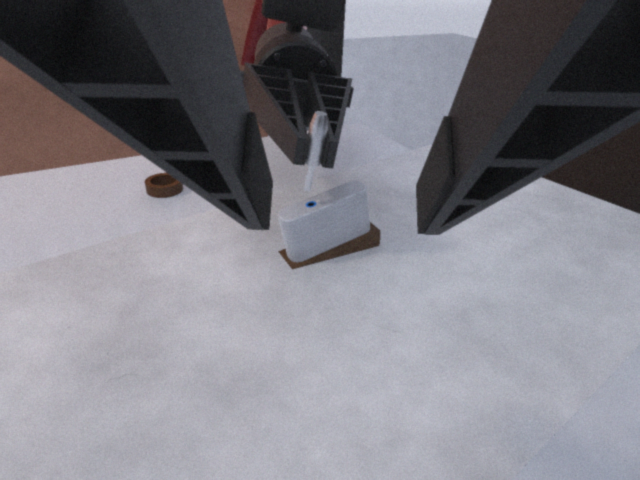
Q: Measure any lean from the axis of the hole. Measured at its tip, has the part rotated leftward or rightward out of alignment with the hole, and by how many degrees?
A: Leftward, 18.3°

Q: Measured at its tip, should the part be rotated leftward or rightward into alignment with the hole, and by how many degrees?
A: Rightward, 18.3°

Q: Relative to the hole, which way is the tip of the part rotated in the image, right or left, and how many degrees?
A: Left, 18.3 degrees
